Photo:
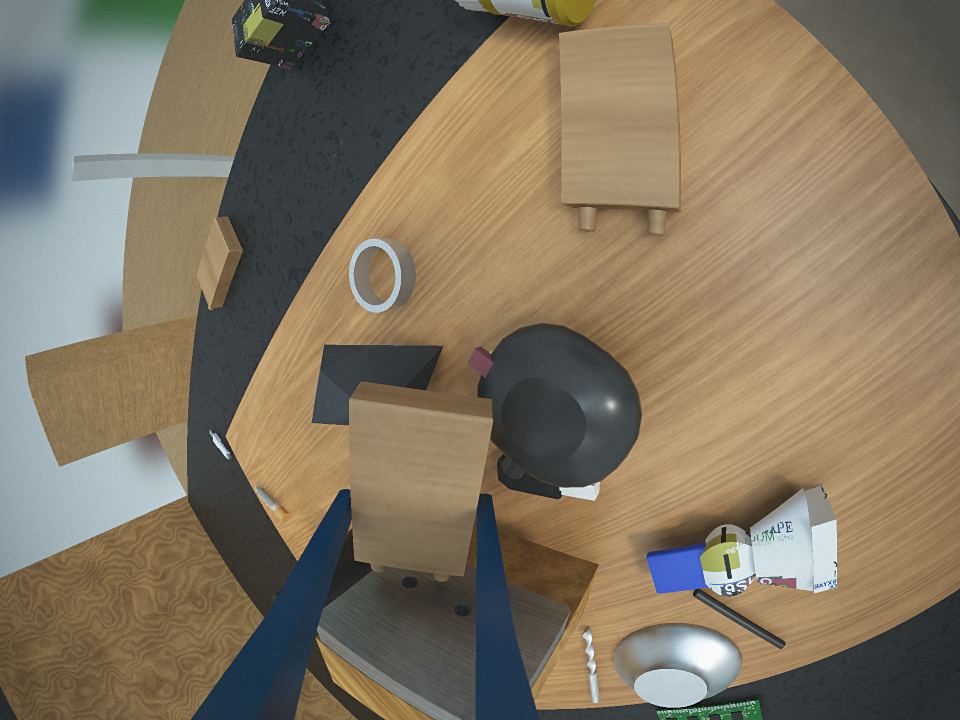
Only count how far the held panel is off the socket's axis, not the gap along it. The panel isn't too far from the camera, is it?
Yes, it is.
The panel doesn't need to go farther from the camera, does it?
No, it doesn't.
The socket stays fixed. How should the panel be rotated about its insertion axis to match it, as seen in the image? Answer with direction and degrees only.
clockwise 31 degrees
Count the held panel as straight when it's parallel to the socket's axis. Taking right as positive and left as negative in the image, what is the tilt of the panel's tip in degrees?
-5°
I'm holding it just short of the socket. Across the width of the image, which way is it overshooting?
To the left.
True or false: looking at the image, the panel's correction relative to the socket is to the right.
True
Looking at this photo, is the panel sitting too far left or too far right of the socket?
It's sitting too far left.
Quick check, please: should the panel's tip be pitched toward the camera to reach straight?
Yes
